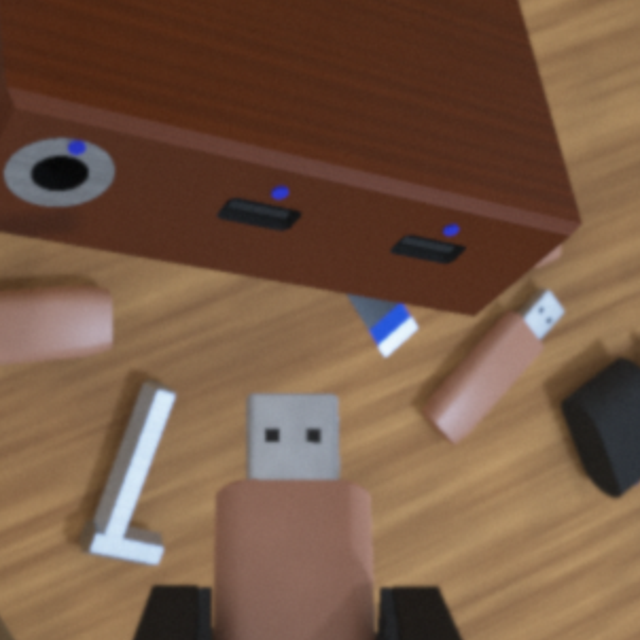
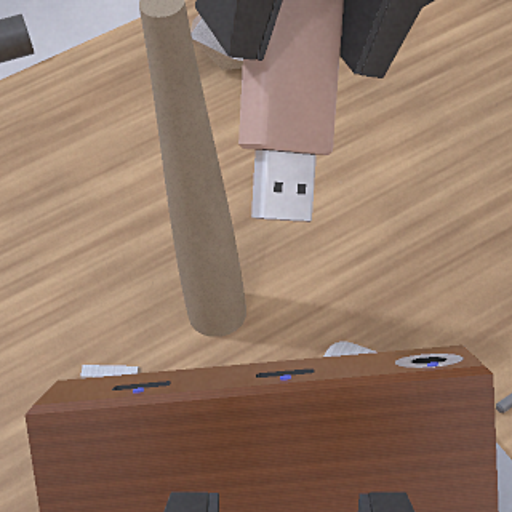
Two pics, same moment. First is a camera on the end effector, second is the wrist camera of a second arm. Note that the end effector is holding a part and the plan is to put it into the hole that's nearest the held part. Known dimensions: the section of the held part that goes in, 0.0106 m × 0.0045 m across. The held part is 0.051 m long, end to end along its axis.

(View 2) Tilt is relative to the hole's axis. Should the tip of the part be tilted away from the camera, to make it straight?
Yes

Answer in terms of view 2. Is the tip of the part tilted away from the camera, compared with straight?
No

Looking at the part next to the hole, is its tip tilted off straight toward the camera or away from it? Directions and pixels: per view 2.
Its tip is tilted off toward the camera.

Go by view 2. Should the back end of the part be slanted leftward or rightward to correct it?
It should be slanted leftward.

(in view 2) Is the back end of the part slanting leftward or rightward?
It slants rightward.

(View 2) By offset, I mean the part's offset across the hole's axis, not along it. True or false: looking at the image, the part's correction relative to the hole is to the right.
False

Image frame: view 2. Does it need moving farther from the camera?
Yes.
